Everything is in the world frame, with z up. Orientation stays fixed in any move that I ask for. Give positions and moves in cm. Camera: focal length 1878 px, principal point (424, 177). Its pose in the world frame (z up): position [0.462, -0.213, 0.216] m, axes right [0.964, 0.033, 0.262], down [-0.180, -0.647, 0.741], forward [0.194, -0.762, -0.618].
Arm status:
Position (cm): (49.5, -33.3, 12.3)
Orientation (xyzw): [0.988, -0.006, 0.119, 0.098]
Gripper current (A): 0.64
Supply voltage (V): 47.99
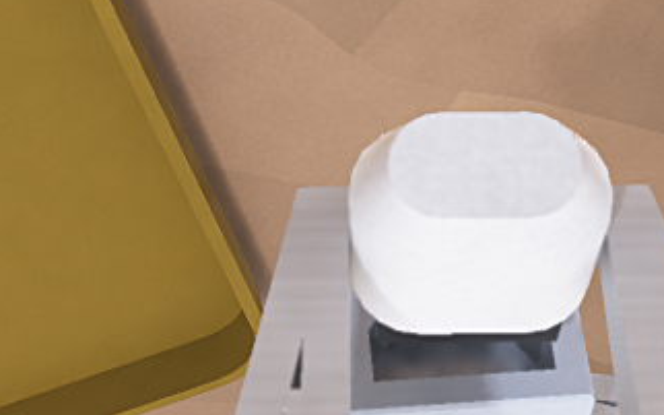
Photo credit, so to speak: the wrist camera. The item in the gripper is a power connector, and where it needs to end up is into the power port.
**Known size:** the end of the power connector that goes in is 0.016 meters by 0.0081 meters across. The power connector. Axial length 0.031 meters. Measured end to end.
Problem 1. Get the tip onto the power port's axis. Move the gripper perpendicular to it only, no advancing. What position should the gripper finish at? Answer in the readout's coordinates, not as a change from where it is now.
(49.5, -33.3, 12.3)
